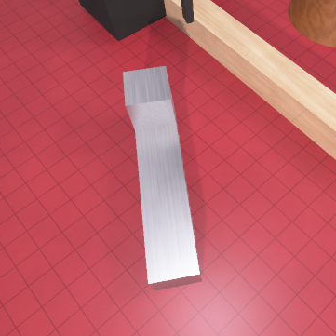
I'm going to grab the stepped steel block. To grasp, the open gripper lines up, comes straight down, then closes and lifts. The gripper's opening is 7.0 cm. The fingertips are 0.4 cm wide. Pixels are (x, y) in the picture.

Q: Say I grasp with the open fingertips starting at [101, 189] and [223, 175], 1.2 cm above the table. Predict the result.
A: It's held firmly, and lifts cleanly.
